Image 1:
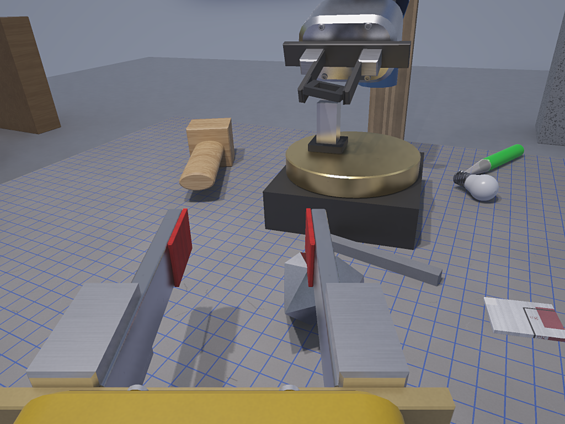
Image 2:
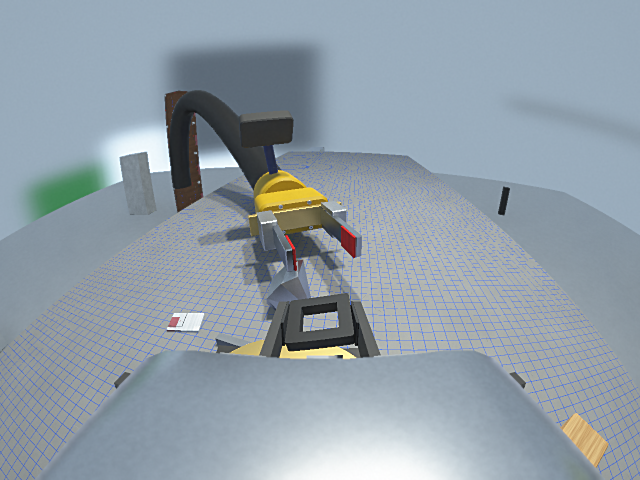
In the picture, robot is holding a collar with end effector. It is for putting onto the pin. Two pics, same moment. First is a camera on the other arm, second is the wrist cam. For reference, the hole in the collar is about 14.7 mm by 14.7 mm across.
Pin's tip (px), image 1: (329,101)
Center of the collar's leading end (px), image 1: (325,94)
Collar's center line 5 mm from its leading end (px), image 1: (327,86)
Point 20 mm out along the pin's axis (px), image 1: (329,71)
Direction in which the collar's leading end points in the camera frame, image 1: [-0.13, 0.85, 0.51]
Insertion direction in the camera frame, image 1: [0.04, 0.88, 0.47]
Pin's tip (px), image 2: (325,369)
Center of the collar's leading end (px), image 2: (321,325)
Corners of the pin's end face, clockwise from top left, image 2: (306,355), (342,355), (345,384), (305,384)
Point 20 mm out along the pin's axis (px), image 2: (325,332)
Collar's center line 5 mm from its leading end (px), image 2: (318,316)
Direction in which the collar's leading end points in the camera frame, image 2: [0.17, 0.89, 0.43]
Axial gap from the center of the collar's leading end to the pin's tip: 8.1 mm
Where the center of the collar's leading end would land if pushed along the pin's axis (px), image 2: (321,339)
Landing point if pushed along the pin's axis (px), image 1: (325,106)
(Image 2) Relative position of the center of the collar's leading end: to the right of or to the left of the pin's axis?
Left
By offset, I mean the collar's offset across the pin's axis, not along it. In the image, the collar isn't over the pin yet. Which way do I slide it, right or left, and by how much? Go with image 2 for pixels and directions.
Right, 1.8 mm
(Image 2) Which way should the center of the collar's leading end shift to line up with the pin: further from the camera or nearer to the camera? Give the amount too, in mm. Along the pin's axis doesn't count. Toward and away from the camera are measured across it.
Nearer, 15.9 mm
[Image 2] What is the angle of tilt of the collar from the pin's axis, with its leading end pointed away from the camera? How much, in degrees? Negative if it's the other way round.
1
